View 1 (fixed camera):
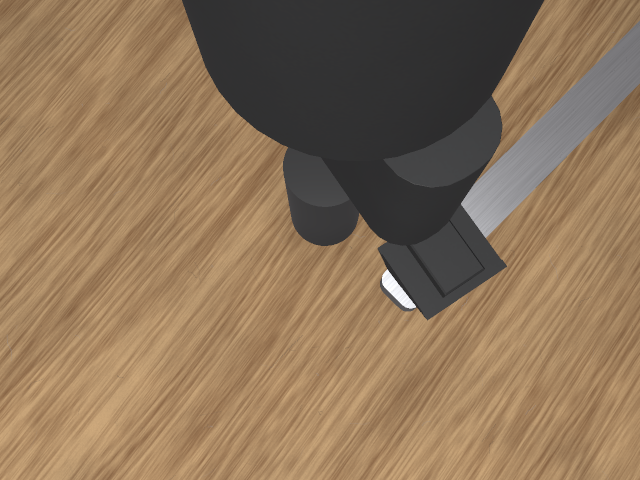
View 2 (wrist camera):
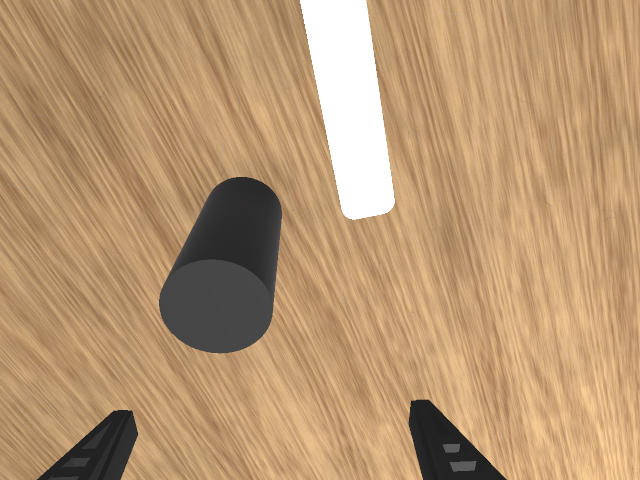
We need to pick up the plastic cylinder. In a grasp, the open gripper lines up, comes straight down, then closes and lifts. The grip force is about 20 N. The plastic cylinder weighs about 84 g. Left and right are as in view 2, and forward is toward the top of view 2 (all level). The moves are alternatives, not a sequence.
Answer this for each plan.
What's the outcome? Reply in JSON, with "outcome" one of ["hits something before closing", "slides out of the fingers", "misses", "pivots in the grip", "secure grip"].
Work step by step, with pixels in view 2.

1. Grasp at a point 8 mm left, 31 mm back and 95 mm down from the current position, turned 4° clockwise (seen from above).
Open fingertips: (194, 306) and (345, 311)
Their height above the table: 30 mm
Way in: clear.
Between the pads: nothing. They close 13 mm to the side of it.
Answer: {"outcome": "misses"}

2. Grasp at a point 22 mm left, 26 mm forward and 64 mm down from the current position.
Open fingertips: (117, 229) and (317, 224)
Their height above the table: 61 mm
Way in: clear.
The fingers overlap it by 22 mm from their tips.
They meet a corner or a slope.
That's too steep for friction to hold.
Answer: {"outcome": "slides out of the fingers"}

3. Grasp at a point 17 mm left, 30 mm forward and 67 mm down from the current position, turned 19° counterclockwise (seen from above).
Open fingertips: (145, 246) and (327, 182)
Their height above the table: 58 mm
Way in: clear.
The fingers overlap it by 25 mm from their tips.
They meet a corner or a slope.
That's too steep for friction to hold.
Answer: {"outcome": "slides out of the fingers"}

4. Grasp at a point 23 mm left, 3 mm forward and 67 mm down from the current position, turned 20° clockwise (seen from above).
Open fingertips: (129, 252) and (310, 303)
Their height above the table: 58 mm
Way in: clear.
The fingers overlap it by 25 mm from their tips.
Width at the pads: 37 mm
Once gripped, the pads press on it head-on.
Weight: about 84 g
Center of mass: (232, 251), 4 mm horizontally from the middle of where it's gripped
The pads can hold that.
Answer: {"outcome": "secure grip"}

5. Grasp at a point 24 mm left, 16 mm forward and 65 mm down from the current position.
Open fingertips: (119, 253) and (313, 248)
Their height above the table: 60 mm
Way in: clear.
The fingers overlap it by 23 mm from their tips.
Width at the pads: 36 mm
Once gripped, the pads press on it about 15° from head-on.
Weight: about 84 g
Center of mass: (232, 251), 10 mm horizontally from the middle of where it's gripped
The pads can hold that.
Answer: {"outcome": "secure grip"}
